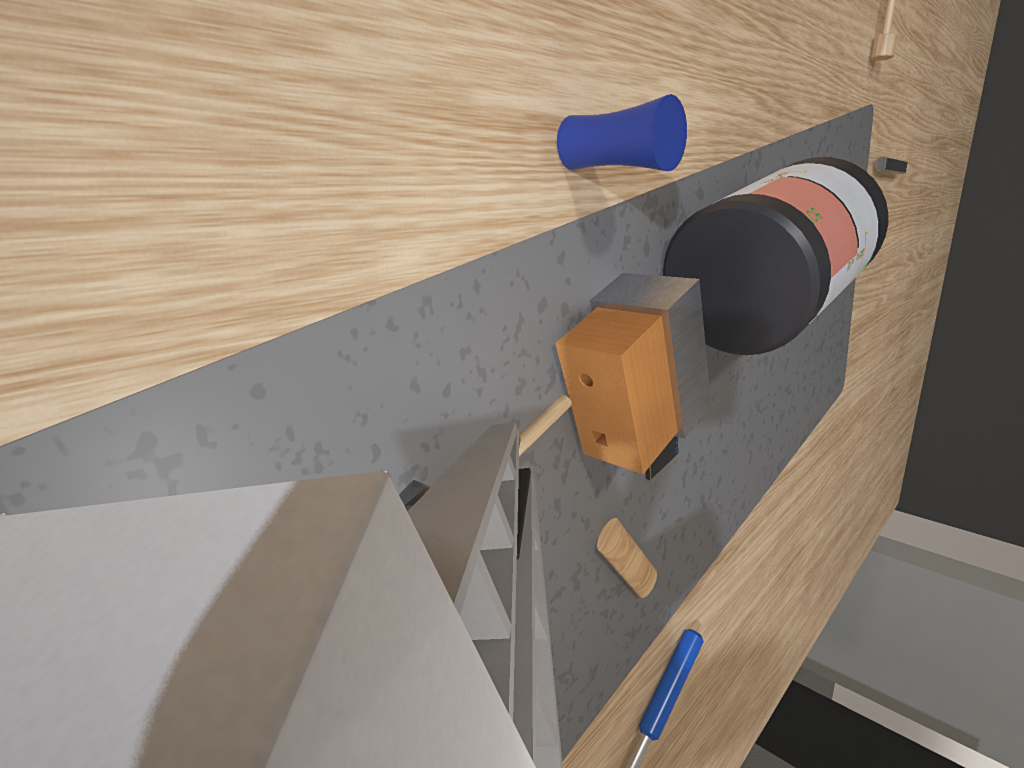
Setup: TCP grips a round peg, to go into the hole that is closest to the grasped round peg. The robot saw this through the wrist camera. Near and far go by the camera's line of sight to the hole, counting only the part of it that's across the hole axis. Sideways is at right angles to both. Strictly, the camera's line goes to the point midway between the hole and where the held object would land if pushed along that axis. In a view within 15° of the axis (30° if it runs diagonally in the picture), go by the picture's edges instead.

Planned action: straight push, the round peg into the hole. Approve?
Yes. It's lined up and straight, so push it straight in.
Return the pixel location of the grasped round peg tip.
(565, 400)
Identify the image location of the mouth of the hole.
(586, 380)
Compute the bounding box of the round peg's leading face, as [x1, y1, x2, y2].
[559, 394, 571, 406]
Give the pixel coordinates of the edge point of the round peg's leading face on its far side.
(562, 403)
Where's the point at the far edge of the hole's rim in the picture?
(582, 383)
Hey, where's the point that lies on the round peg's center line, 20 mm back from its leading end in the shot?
(523, 441)
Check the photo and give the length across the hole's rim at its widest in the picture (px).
15 px
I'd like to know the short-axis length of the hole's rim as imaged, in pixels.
10 px
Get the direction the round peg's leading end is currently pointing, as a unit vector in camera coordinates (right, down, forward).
[0.64, -0.55, 0.54]
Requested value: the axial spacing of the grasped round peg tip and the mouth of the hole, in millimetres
10.8 mm
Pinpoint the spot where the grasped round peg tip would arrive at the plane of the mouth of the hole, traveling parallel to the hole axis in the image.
(586, 380)
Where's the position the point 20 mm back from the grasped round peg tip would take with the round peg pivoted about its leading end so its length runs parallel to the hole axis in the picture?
(523, 441)
